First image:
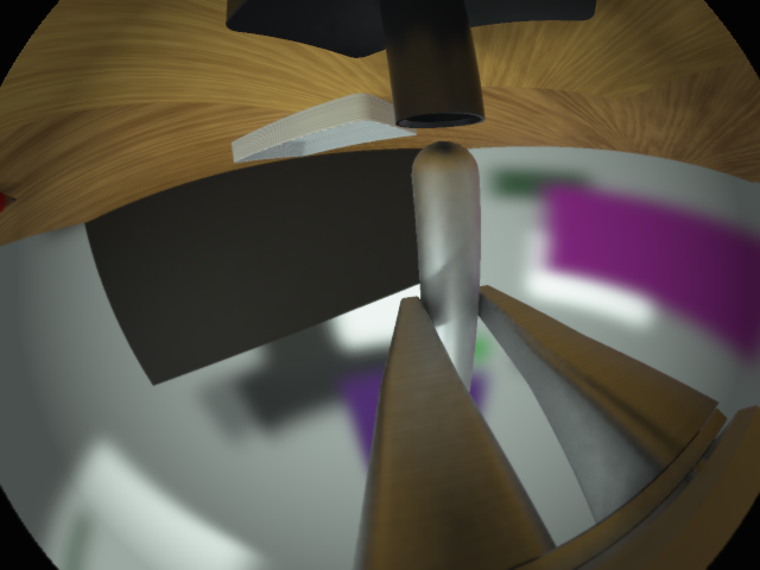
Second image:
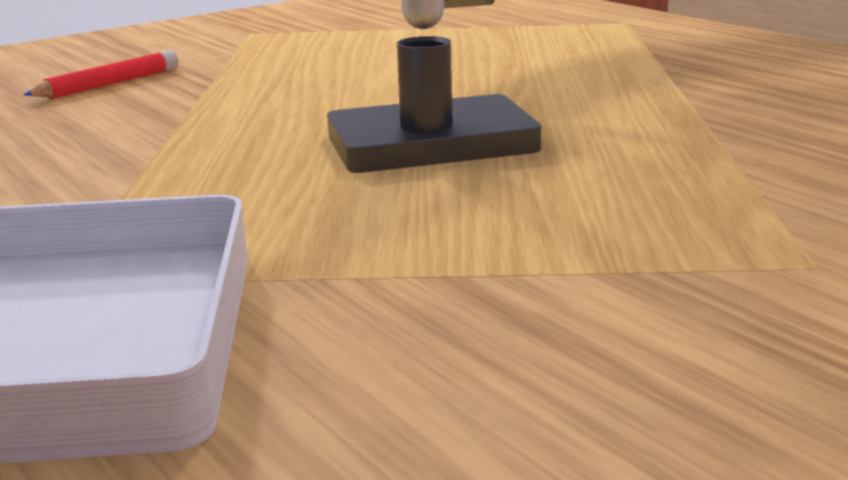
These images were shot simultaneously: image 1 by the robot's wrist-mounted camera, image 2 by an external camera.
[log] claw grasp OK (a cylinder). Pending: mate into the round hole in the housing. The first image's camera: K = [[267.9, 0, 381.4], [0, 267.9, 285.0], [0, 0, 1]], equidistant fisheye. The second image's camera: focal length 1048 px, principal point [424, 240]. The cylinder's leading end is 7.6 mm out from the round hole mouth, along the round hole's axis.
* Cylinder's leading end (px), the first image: [442, 141]
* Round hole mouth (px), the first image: [440, 121]
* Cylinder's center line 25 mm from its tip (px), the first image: [447, 210]
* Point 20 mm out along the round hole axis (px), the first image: [445, 176]
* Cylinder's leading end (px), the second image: [423, 28]
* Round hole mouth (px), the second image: [423, 41]
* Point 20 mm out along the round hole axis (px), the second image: [422, 6]
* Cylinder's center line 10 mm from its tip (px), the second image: [422, 11]
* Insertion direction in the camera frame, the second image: [0.03, 0.92, 0.40]
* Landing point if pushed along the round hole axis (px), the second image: [423, 41]
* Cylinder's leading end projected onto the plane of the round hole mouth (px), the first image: [440, 121]
